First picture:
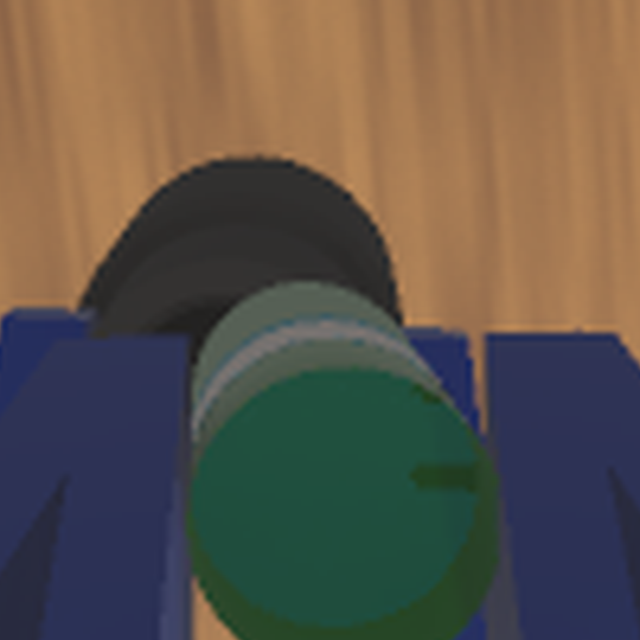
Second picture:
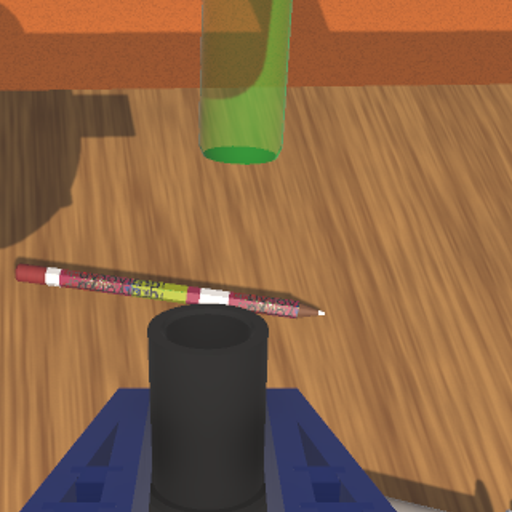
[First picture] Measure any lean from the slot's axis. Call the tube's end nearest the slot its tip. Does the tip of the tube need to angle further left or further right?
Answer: Further right

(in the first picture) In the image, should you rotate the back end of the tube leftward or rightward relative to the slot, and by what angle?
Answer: Leftward, 2°

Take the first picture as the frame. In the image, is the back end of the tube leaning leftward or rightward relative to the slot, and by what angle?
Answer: Rightward, 2°

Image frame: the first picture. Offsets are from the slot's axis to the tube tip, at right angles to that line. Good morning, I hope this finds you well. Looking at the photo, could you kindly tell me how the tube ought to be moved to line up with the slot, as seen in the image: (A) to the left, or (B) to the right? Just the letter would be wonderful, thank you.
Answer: A

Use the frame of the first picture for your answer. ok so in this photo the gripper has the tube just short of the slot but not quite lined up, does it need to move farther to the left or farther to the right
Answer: farther to the left

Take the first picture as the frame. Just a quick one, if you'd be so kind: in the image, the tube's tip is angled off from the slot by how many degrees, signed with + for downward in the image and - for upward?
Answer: +2°

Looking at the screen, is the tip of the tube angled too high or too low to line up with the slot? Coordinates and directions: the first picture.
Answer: Too low

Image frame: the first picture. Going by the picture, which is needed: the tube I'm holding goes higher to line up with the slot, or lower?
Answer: lower
